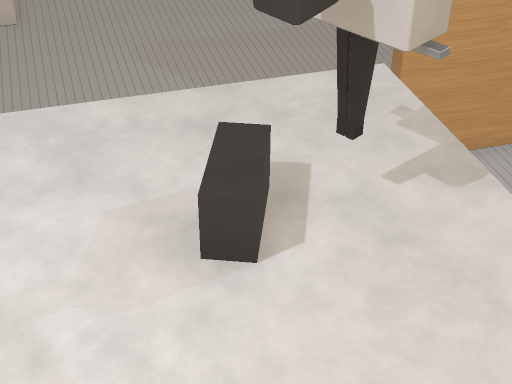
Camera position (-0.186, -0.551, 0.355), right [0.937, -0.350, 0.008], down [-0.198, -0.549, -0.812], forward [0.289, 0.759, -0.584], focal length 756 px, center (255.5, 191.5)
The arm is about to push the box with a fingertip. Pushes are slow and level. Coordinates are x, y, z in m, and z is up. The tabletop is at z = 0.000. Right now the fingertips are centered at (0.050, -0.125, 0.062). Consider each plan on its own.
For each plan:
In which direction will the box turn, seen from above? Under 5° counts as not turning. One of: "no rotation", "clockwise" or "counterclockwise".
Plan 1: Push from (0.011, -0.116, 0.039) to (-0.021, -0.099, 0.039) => counterclockwise
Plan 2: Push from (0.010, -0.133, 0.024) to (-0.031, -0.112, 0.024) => counterclockwise
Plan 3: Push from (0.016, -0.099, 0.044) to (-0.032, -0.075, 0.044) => counterclockwise
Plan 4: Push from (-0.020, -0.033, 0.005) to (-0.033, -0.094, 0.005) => no rotation
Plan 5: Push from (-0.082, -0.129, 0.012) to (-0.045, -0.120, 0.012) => counterclockwise
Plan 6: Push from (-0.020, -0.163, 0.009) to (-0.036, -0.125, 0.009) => clockwise
